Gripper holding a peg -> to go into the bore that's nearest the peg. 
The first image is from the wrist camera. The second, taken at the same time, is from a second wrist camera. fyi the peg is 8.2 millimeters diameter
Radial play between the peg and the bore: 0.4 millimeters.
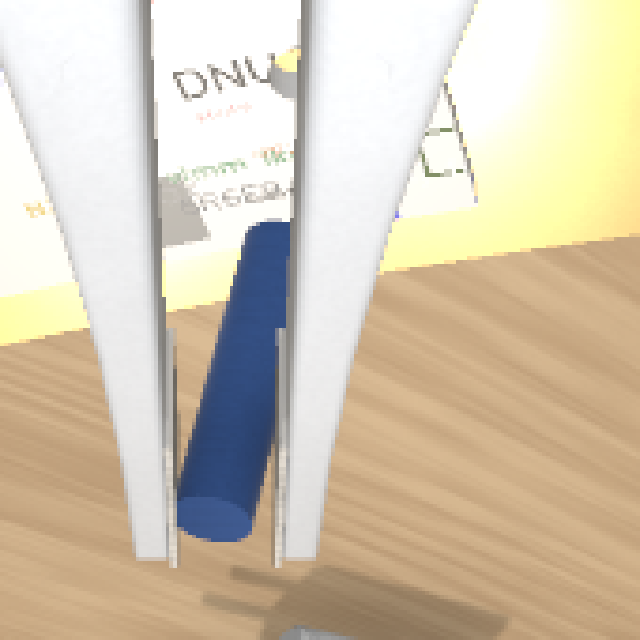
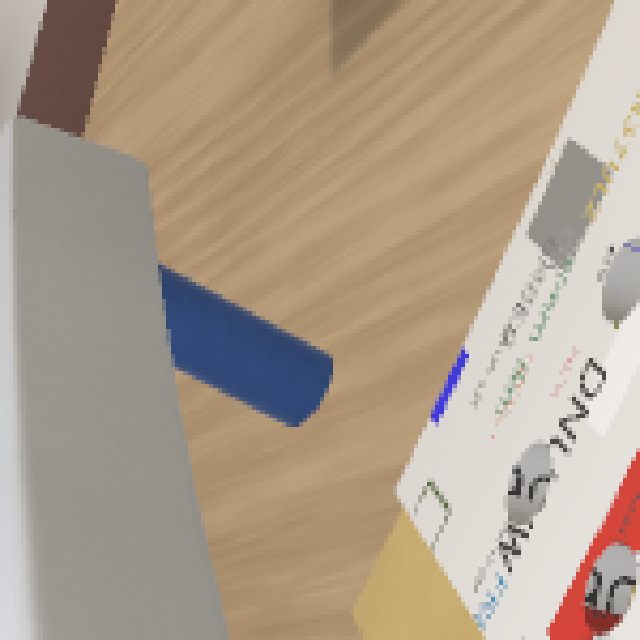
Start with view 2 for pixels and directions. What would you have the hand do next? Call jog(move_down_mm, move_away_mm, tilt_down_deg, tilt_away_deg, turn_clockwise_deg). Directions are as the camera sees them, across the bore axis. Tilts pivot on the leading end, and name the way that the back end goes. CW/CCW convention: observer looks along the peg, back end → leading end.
jog(2.5, 2.3, 9, 8, 0)

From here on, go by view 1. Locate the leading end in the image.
(280, 245)

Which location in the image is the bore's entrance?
(305, 75)

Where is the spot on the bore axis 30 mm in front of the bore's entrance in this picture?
(312, 263)

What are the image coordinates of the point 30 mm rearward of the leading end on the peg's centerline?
(226, 462)

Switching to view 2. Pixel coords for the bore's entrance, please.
(528, 483)

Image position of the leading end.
(306, 388)

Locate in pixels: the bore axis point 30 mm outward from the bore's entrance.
(272, 404)

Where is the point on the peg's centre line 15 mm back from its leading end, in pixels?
(183, 324)

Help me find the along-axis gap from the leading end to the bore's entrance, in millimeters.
28 mm

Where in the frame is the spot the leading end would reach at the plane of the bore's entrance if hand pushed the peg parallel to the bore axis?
(546, 463)

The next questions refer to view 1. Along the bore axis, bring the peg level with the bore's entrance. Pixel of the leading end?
(276, 72)
